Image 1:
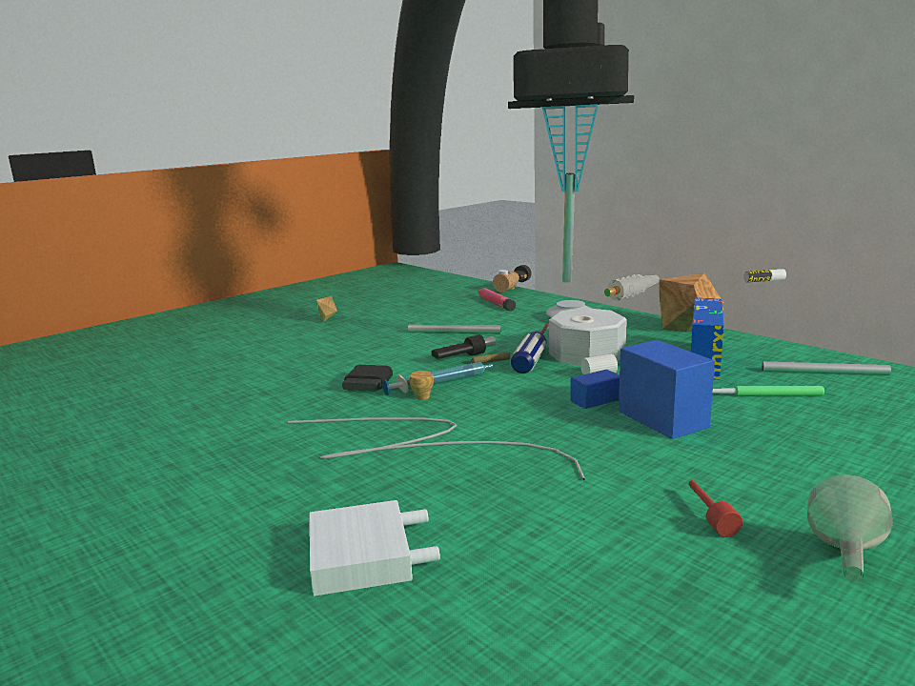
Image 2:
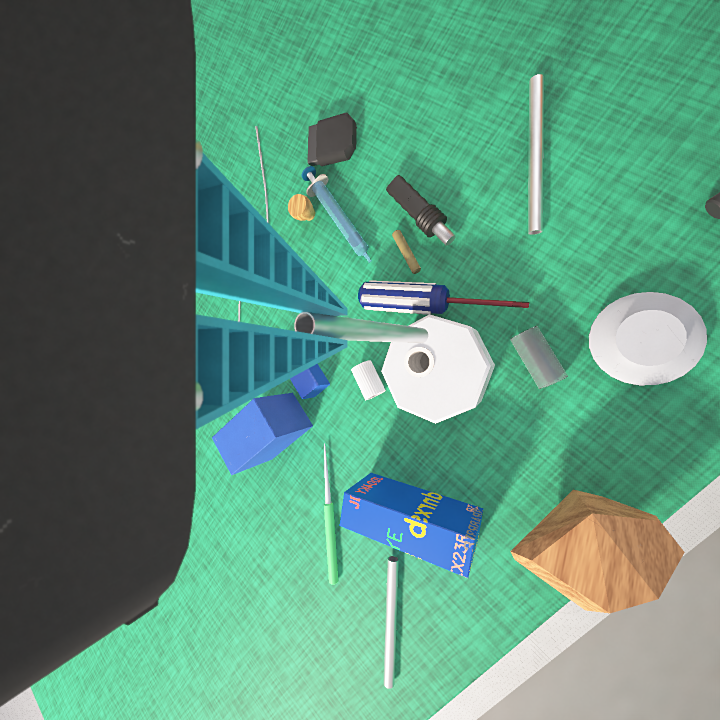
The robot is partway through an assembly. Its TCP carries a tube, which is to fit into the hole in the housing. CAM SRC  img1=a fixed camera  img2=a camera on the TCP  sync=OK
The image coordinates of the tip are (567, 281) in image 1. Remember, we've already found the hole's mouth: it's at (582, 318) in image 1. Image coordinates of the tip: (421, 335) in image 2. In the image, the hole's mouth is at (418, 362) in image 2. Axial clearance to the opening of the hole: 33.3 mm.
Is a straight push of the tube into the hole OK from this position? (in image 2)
Not yet. Swing the tube's tail end 7° right, pivoting on its tip. Move the tube 10.6 mm left and 15.2 mm down in the image. Then slide it straight in.
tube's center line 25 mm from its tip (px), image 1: (567, 255)
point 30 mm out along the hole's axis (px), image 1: (583, 287)
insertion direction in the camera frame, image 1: [0.04, 0.95, 0.31]
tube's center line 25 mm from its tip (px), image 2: (402, 333)
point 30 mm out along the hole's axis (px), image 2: (404, 362)
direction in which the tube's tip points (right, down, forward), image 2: [0.54, -0.03, 0.84]
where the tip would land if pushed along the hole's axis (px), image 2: (434, 338)
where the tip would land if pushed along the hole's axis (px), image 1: (566, 315)
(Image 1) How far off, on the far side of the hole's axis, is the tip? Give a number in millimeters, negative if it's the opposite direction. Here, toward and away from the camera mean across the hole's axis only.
10.8
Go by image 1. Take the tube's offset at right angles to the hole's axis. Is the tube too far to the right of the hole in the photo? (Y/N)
N
